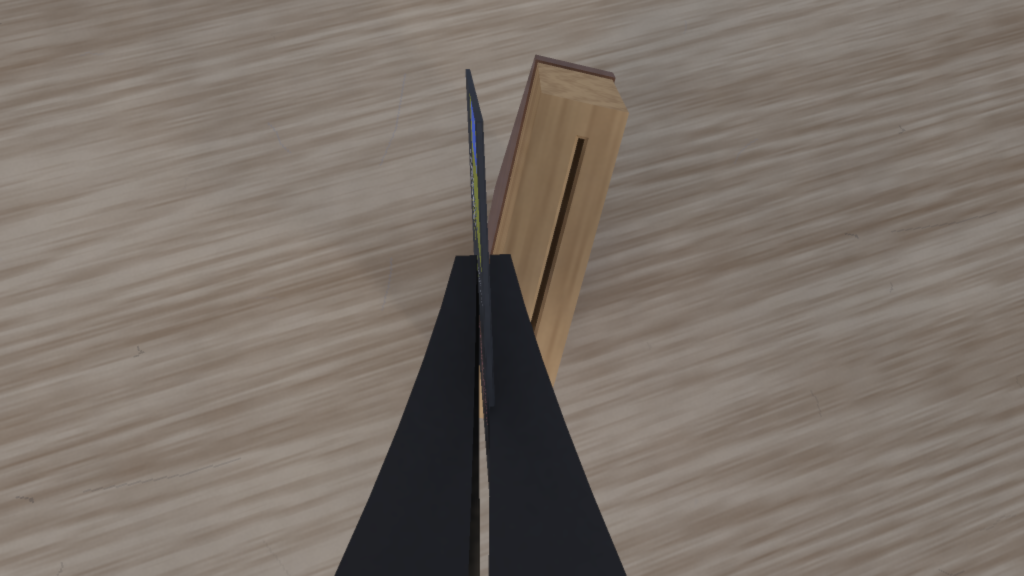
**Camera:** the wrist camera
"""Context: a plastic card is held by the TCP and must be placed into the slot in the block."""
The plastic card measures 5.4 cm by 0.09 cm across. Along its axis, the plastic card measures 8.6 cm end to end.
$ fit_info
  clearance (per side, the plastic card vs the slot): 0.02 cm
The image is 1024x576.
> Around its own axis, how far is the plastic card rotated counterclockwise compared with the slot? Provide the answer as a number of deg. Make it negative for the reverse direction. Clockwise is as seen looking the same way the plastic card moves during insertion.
14.6
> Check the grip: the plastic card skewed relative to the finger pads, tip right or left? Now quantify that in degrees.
Left, 2.7°
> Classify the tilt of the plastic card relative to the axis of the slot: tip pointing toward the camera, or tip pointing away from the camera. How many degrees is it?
Away, 6.1°
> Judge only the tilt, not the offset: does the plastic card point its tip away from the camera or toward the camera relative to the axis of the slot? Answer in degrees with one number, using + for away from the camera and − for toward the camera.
6.1
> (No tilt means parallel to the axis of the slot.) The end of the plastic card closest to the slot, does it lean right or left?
It leans left.
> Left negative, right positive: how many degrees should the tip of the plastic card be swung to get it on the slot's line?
3.5°
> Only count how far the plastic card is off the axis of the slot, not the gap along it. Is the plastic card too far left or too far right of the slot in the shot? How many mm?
Left, 15.4 mm
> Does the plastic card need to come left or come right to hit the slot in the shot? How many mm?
Right, 15.4 mm
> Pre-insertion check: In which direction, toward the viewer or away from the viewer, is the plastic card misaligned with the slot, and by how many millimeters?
Toward the viewer, 13.4 mm
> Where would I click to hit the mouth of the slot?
(549, 264)
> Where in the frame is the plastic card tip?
(473, 207)
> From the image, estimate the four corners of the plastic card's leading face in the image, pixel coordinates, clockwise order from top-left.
(465, 76), (470, 76), (481, 329), (477, 329)
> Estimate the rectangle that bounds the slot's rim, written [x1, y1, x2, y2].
[517, 143, 583, 374]
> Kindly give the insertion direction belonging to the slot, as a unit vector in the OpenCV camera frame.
[0.00, -0.38, 0.92]
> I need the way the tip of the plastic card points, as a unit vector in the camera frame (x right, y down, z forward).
[-0.06, -0.28, 0.96]
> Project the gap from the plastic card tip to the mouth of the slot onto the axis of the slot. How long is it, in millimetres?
3.8 mm
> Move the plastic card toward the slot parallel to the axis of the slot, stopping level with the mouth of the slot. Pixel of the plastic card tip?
(474, 202)
